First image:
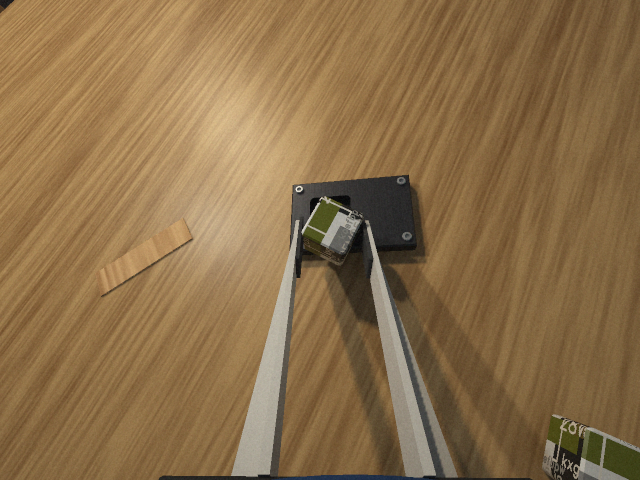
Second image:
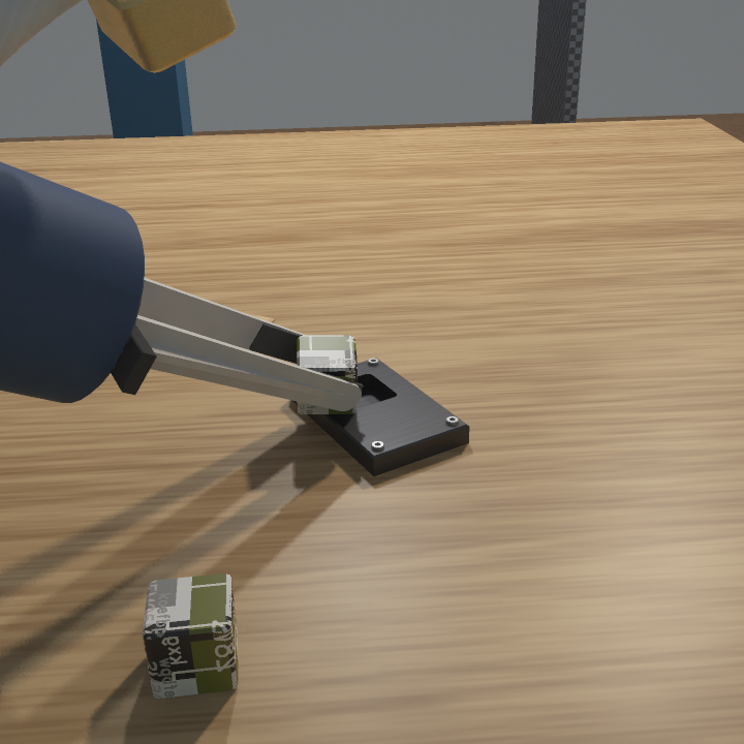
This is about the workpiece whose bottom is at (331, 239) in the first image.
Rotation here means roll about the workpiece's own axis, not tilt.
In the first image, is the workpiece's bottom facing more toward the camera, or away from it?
Away
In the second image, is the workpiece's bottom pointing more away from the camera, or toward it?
Away
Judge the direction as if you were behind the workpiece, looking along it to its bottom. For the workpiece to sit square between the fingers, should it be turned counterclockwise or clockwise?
Counterclockwise
